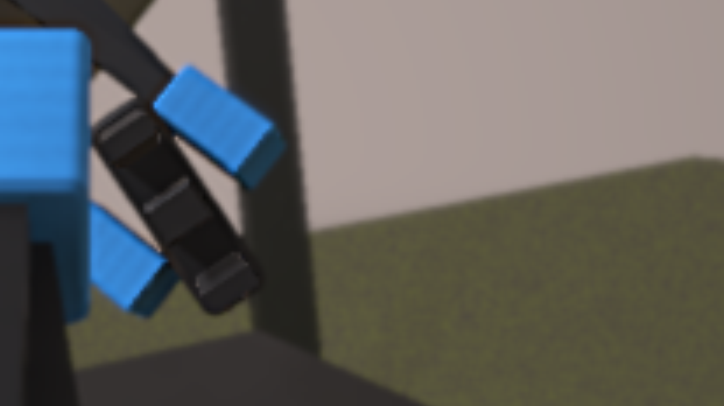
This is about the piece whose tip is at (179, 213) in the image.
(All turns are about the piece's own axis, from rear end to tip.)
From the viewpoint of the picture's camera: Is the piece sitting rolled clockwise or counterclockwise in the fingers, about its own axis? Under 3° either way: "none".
clockwise

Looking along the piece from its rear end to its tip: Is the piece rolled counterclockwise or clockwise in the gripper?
counterclockwise

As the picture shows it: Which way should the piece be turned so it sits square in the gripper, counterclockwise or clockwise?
counterclockwise

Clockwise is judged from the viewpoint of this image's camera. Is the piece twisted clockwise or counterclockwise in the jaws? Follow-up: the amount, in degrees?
clockwise, 18°
